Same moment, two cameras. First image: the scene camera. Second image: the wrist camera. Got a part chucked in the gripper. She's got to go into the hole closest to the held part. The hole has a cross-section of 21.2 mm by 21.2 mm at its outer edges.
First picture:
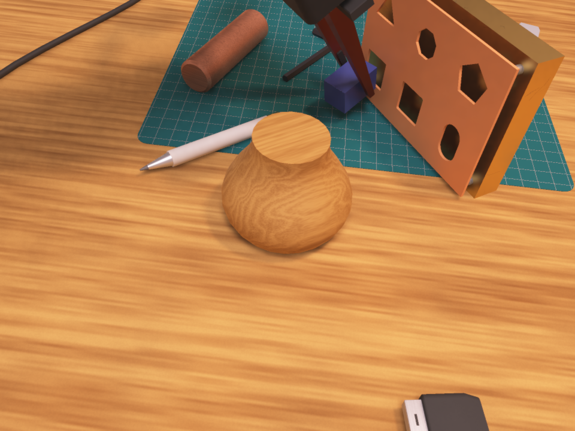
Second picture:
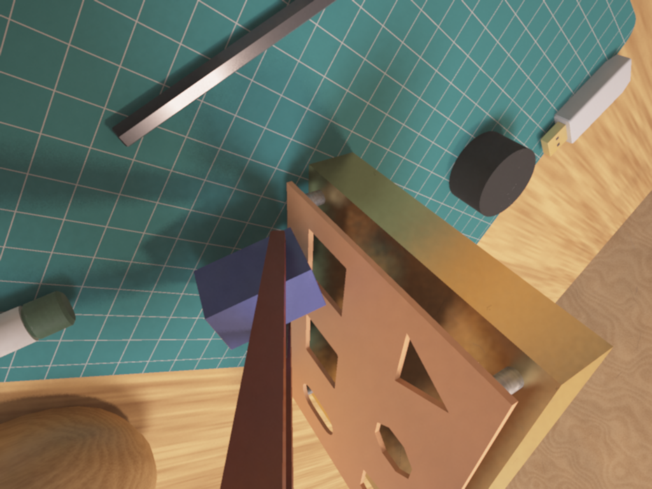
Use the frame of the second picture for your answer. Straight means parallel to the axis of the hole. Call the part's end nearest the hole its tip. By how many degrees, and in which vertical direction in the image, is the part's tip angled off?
3° up

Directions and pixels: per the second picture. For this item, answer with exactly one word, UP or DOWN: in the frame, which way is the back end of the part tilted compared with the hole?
DOWN

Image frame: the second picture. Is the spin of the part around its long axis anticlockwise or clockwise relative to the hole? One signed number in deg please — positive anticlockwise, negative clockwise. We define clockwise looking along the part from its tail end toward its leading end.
-2

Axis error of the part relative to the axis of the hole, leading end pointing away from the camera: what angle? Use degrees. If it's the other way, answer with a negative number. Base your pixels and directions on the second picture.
-21
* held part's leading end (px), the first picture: (365, 71)
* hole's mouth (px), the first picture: (374, 69)
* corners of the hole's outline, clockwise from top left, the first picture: (369, 48), (386, 64), (380, 91), (364, 74)
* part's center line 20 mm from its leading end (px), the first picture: (346, 87)
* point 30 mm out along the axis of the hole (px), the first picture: (337, 79)
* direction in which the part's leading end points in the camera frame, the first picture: [0.71, -0.62, 0.33]
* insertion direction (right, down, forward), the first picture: [0.89, -0.30, 0.33]
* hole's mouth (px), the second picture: (325, 272)
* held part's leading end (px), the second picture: (308, 266)
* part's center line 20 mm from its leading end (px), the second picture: (249, 293)
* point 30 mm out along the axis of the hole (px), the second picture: (236, 308)
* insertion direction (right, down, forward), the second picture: [0.85, -0.32, 0.43]
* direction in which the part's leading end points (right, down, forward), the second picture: [0.90, -0.42, 0.08]
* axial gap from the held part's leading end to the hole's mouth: 5 mm
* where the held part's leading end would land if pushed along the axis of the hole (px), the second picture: (321, 261)
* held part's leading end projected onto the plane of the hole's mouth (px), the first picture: (371, 70)

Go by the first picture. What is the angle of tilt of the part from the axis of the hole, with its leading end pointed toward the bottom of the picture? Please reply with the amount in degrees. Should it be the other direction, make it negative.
-20

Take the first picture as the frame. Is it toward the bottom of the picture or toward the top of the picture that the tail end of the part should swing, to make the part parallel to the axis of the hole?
up
